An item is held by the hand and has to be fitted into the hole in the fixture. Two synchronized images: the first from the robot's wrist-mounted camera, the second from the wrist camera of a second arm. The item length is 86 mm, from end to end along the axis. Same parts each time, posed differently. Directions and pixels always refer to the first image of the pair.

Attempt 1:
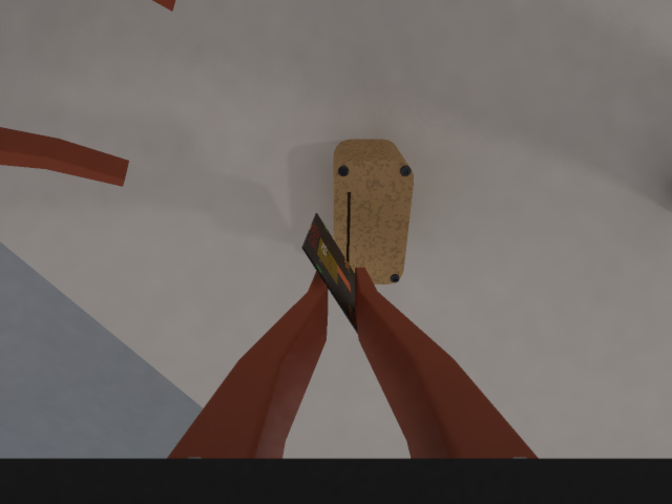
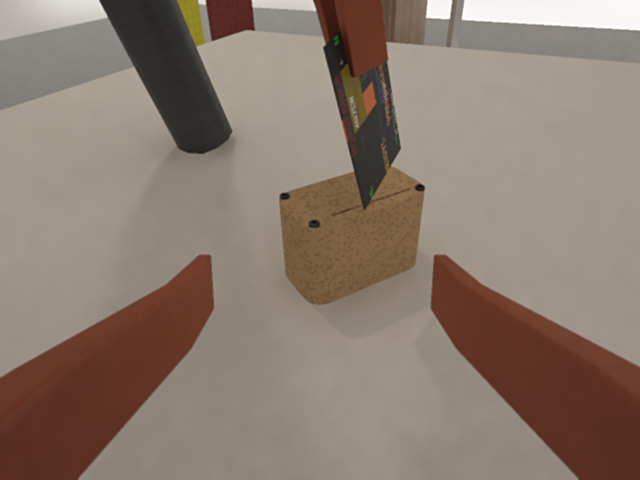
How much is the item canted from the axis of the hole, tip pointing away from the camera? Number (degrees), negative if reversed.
16
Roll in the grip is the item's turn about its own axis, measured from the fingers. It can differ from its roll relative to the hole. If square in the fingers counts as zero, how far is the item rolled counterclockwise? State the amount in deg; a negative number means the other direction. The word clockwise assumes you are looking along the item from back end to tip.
31
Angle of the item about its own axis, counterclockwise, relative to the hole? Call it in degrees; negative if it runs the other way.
31
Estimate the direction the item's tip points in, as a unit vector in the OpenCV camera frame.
[0.00, -0.24, 0.97]

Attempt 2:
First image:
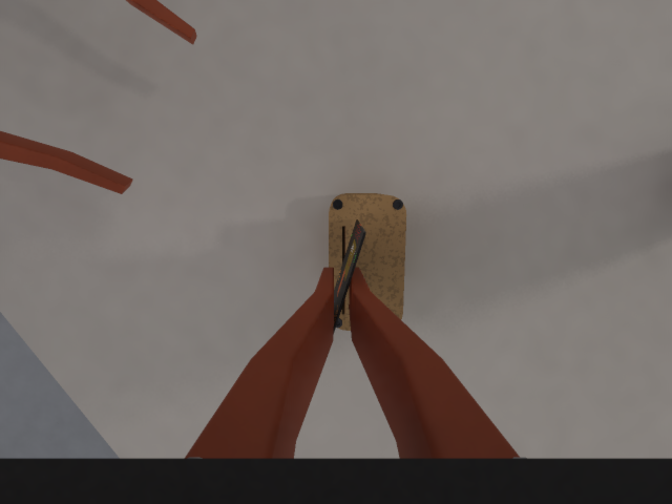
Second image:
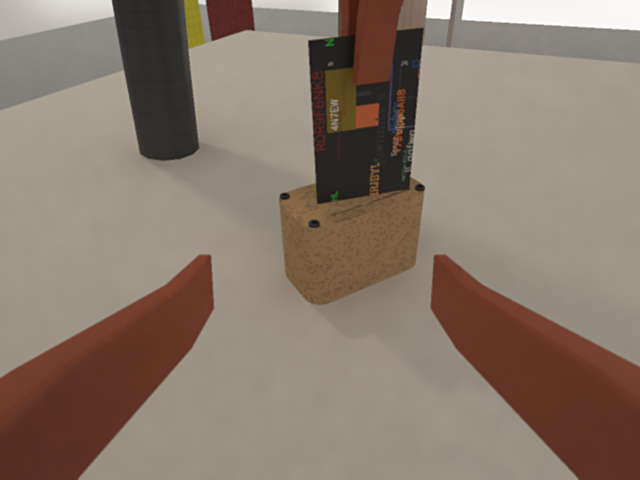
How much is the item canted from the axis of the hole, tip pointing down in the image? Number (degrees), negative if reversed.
2
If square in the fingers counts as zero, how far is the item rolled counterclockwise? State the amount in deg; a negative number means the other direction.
-17
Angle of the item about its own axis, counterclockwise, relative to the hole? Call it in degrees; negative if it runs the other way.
-17
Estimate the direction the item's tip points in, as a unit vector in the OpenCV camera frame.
[0.03, -0.14, 0.99]
